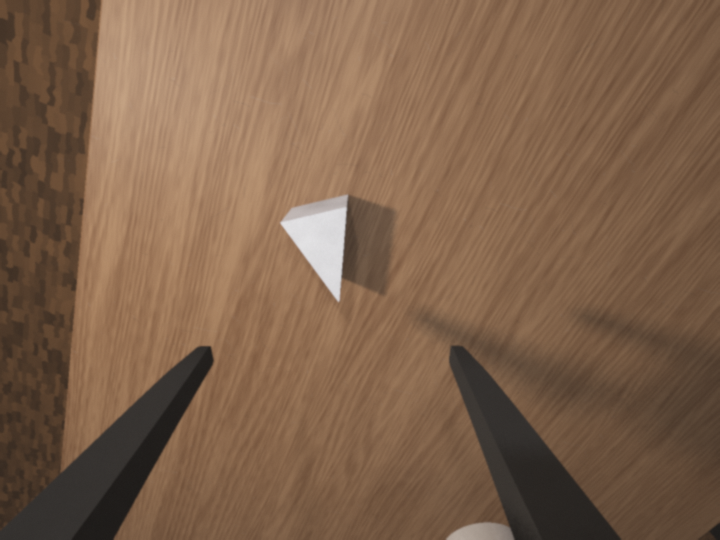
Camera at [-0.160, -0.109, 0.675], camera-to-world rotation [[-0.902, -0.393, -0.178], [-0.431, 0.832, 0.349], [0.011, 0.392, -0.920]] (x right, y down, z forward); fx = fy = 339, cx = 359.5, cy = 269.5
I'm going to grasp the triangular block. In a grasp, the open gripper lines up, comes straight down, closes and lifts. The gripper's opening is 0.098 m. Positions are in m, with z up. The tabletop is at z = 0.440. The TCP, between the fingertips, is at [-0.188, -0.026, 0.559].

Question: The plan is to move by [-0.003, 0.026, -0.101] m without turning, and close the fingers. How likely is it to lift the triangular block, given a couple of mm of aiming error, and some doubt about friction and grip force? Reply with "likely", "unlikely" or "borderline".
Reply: borderline

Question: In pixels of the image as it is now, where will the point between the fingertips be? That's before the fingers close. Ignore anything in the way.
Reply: [330, 294]
